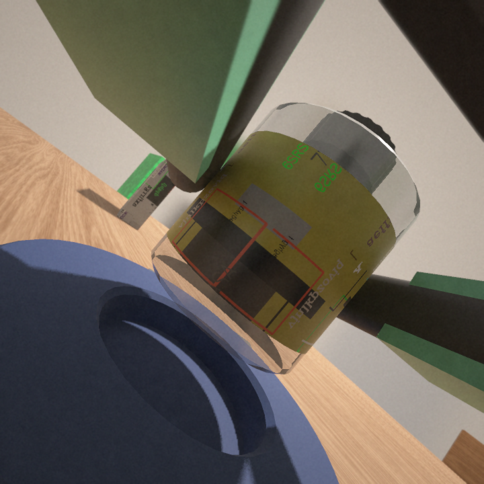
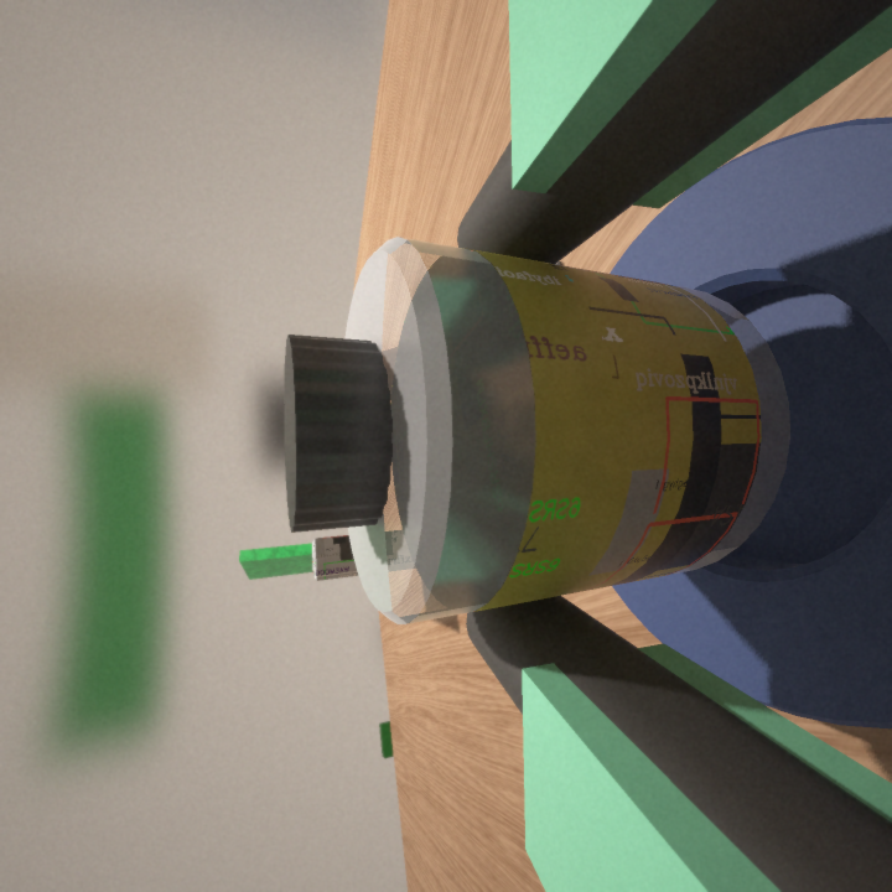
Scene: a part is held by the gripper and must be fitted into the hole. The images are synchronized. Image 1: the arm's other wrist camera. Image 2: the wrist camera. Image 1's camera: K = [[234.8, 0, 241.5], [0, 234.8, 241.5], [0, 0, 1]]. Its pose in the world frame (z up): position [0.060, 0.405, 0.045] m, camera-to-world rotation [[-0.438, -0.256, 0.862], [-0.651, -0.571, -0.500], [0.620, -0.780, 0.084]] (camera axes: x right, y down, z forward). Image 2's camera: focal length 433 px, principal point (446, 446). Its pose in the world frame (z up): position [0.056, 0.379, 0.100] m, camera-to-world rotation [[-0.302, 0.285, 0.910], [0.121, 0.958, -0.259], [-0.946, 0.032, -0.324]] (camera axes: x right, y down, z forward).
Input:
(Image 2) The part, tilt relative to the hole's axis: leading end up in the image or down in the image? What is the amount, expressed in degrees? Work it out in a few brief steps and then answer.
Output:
Leading end at (643, 431)
50 mm back along its center line: (426, 433)
If it were straight, that would be at (420, 437)
The difference has a component of 3.9 px up in the image
At about 5.73 px/mm, that's 3.9 / 5.73 = 0.7 mm
Its back end leans asin(0.7 / 50) = 1° that way, so its leading end points down in the image
Answer: Down, 1 degree
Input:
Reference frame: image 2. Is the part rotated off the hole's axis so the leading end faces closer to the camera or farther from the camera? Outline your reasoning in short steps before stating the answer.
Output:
Leading end at (643, 431)
50 mm back along its center line: (426, 433)
If it were straight, that would be at (420, 437)
The difference has a component of 5.6 px closer to the camera
At about 1.58 px/mm, that's 5.6 / 1.58 = 3.5 mm
Its back end leans asin(3.5 / 50) = 4° that way, so its leading end points farther from the camera
Answer: Farther
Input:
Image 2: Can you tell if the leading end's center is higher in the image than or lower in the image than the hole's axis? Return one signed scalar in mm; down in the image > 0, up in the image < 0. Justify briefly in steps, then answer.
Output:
Leading end at (643, 431), hole at (717, 427)
Gap along the axis ≈ 14.6 mm
Pushed straight in, it lands at (695, 430)
Its miss has a component of 1.8 px down in the image
Scale that way ≈ 4.53 px/mm
Offset = 1.8 / 4.53 = 0.4 mm
Answer: +0.4
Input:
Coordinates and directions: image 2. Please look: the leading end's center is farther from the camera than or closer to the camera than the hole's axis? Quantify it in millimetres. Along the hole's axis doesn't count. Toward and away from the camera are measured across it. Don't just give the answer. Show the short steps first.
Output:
Image 2: leading end at (643, 431), hole at (717, 427)
Image 1: leading end at (220, 306), hole at (194, 350)
Let g be the gap along the axis, d the offset away from image 2's camera, and s the offset downward in image 2
s ≈ 0.4 mm
In image 2 it looks 13.5 mm out along the axis: 0.63 g + 0.78 d = 13.5
In image 1 it looks 15.5 mm out along the axis: 0.93 g + 0.34 d - 0.12 s = 15.5
Solving: g = 14.7 mm, d = 5.4 mm
Answer: Farther, 5.4 mm
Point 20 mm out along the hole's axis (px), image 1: (233, 299)
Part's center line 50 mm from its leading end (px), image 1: (313, 195)
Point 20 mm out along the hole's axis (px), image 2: (643, 429)
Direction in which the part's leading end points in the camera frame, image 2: [0.92, -0.02, 0.39]
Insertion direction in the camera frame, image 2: [0.95, -0.03, 0.32]
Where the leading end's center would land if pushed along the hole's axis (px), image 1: (192, 341)
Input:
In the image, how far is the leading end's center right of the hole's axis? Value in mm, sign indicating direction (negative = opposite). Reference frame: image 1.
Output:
-2.2
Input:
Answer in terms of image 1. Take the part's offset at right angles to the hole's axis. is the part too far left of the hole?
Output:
yes
